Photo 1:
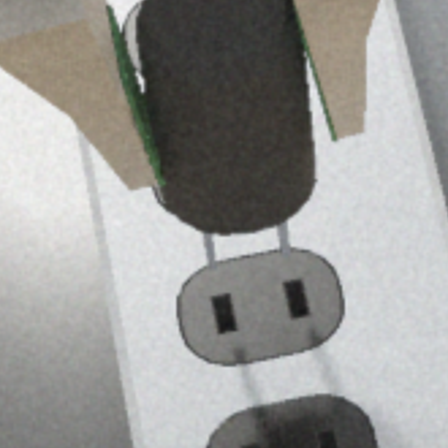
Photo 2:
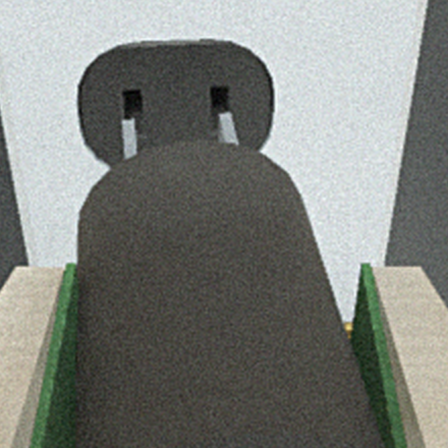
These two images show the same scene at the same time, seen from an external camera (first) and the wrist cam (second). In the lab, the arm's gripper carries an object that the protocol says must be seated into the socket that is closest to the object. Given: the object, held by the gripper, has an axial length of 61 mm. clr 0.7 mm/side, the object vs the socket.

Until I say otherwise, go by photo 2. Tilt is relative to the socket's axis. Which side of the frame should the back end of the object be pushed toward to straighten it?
Left
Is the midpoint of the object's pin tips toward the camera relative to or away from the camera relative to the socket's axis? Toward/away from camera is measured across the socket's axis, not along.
toward
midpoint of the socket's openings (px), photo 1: (260, 306)
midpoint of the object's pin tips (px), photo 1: (247, 250)
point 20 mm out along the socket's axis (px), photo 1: (246, 236)
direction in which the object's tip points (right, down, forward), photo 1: [-0.01, 0.58, 0.82]
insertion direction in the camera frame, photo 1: [0.03, 0.57, 0.82]
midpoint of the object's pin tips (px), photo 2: (177, 135)
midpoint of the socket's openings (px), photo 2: (176, 112)
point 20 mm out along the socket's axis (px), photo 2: (183, 193)
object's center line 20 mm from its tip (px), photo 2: (191, 229)
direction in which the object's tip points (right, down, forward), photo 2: [-0.12, -0.63, 0.76]
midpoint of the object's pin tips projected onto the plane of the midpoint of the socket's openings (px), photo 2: (173, 91)
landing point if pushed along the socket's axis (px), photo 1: (255, 290)
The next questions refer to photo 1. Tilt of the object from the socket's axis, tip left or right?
left
